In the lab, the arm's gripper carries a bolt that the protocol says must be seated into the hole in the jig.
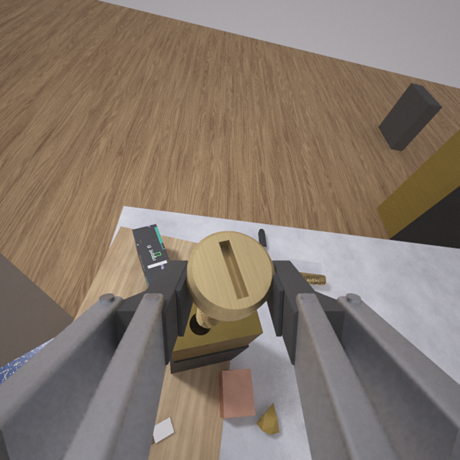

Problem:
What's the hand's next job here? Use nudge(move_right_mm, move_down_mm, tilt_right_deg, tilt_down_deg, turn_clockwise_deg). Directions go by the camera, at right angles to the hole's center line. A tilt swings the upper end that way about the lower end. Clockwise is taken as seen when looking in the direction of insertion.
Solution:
nudge(-1.9, -5.0, 1, -5, 0)
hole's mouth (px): (200,323)
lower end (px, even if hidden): (208,314)
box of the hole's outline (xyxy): [189, 312, 212, 335]
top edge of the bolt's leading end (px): (209,302)
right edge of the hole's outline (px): (212,324)
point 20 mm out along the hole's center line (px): (203,317)
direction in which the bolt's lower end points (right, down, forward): [-0.18, 0.49, 0.85]
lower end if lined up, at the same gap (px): (206,308)
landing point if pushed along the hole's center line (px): (202,329)
